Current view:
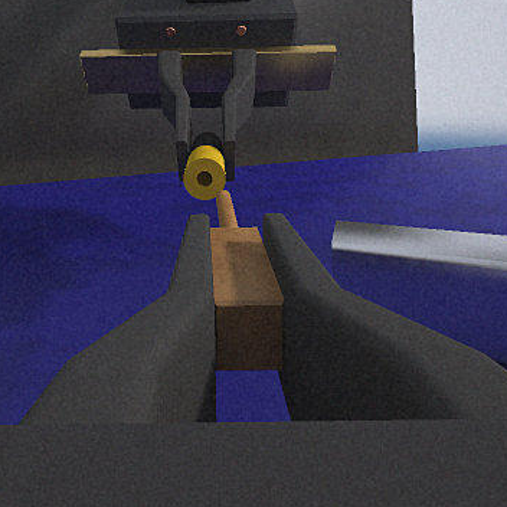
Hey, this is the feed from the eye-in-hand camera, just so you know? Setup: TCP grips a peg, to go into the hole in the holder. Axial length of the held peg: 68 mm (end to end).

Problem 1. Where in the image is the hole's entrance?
(204, 179)

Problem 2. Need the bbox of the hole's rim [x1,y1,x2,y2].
[196, 171, 212, 186]

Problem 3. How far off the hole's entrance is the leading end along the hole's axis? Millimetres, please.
4.1 mm

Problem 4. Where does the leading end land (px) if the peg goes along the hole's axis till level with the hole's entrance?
(222, 193)

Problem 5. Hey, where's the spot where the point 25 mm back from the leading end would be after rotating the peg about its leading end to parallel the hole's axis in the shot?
(225, 228)

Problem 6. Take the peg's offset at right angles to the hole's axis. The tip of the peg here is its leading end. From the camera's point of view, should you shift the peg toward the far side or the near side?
The near side

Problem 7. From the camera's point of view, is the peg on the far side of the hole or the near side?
The far side

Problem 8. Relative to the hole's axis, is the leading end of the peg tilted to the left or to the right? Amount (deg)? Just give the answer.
2° left

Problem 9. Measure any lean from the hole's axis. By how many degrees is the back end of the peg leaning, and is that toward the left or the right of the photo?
2°, toward the right.

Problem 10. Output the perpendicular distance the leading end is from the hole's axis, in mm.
7.5
